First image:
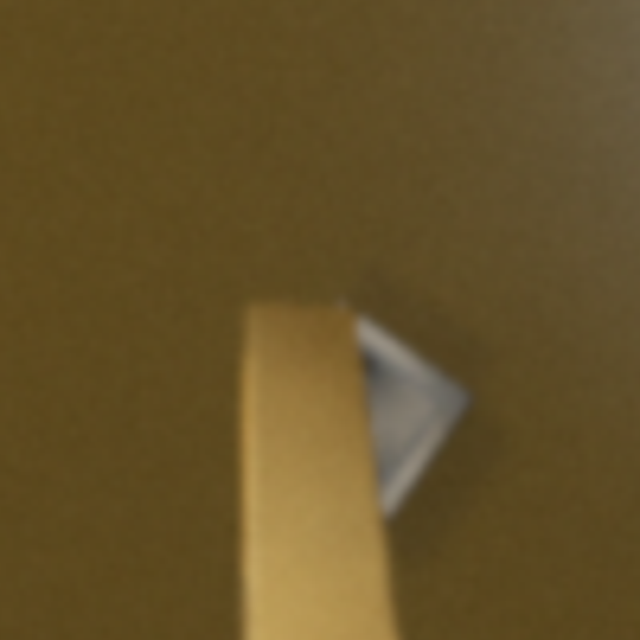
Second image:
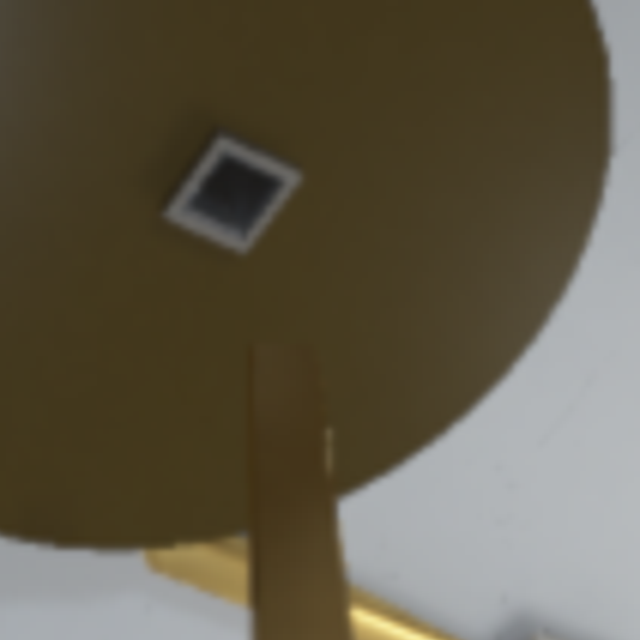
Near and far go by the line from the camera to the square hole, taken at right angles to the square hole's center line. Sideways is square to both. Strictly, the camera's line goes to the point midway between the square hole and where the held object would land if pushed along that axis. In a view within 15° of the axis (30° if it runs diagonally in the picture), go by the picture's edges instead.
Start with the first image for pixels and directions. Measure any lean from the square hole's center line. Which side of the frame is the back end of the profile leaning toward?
Right
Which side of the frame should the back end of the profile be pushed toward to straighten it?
Left
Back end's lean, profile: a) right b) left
a
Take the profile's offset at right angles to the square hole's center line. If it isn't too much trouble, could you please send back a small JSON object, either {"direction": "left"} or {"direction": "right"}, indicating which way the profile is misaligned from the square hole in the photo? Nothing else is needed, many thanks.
{"direction": "right"}
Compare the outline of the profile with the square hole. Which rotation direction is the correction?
Clockwise
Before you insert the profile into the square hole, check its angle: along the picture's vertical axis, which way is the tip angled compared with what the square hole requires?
Up
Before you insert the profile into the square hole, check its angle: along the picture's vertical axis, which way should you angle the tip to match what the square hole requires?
Down
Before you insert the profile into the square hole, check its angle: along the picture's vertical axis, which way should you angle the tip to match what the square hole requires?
Down
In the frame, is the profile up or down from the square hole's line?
It's up from the line in the frame.
